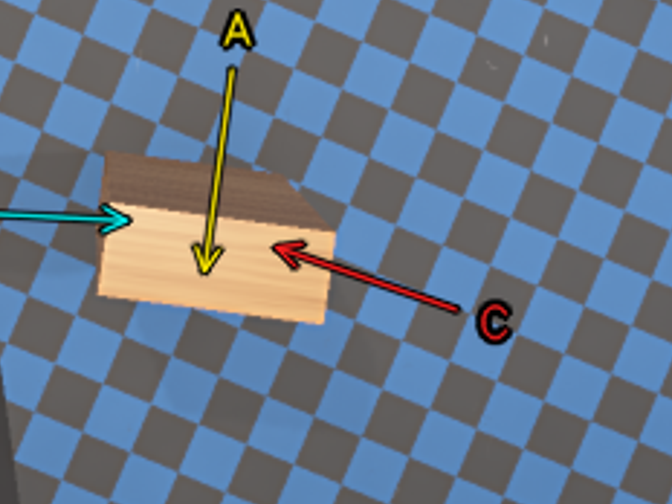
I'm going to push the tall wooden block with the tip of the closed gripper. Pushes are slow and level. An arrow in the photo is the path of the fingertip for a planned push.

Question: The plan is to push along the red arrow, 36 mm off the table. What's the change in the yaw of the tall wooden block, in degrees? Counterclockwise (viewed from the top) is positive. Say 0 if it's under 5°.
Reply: 0
